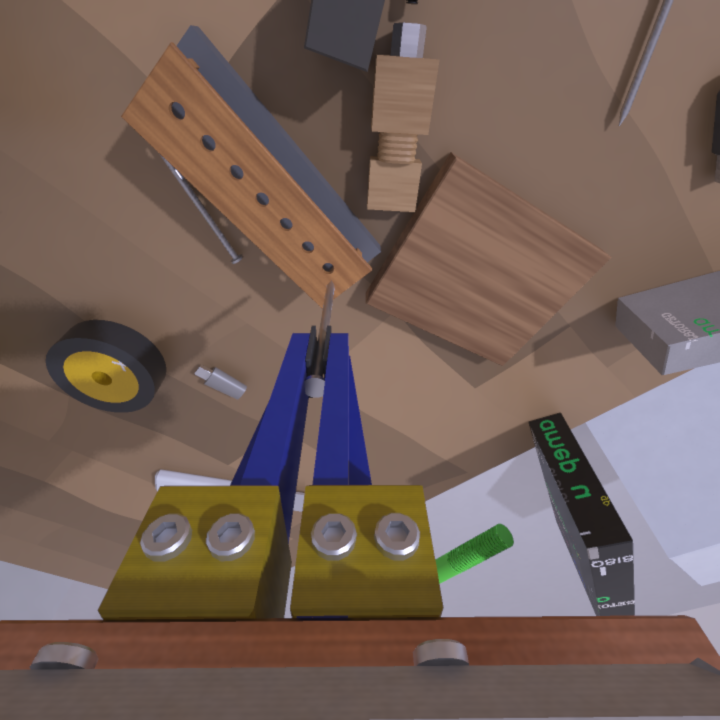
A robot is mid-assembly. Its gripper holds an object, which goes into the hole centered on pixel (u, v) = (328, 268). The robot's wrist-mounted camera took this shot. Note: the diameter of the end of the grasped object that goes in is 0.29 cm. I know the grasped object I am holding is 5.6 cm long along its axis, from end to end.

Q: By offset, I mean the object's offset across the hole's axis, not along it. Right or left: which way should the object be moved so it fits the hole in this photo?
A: left

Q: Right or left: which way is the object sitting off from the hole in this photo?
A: right

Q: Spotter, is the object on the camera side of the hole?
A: Yes

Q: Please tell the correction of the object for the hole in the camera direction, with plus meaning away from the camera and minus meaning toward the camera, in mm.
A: +4.7 mm
